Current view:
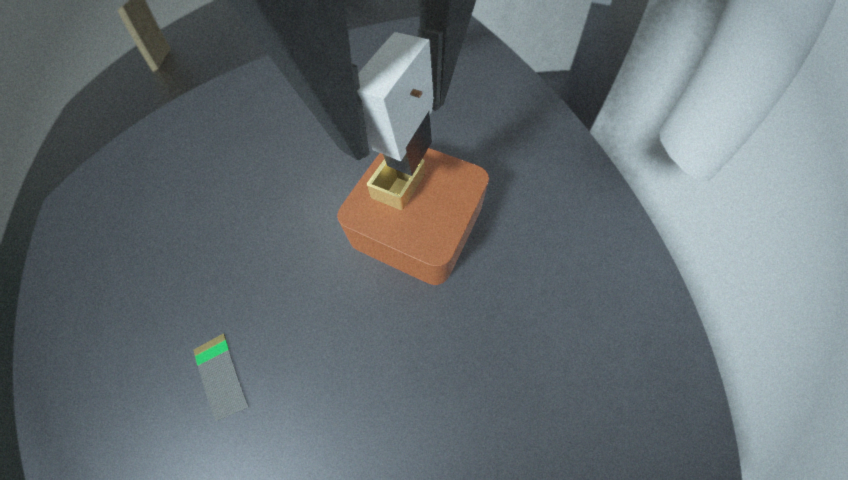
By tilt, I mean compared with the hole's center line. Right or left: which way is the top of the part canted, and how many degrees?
Left, 4 degrees
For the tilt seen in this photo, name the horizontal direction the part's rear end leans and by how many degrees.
Left, 4°
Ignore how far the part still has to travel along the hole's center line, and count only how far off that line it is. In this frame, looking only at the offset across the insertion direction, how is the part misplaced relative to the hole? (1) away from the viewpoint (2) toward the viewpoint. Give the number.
2
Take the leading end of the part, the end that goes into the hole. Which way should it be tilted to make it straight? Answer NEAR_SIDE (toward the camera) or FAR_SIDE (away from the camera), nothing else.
NEAR_SIDE
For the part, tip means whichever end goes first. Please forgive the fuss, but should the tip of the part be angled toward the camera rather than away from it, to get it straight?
Yes
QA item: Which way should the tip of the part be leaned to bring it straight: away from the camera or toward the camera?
The tip should be leaned 12° toward the camera.
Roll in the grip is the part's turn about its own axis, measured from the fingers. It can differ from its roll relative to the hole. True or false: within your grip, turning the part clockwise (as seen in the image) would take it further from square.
False
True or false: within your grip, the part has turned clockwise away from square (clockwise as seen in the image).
False
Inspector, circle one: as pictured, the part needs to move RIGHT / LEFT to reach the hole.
Left
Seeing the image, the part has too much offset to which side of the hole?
The right
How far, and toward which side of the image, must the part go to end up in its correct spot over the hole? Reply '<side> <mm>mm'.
left 7.0mm
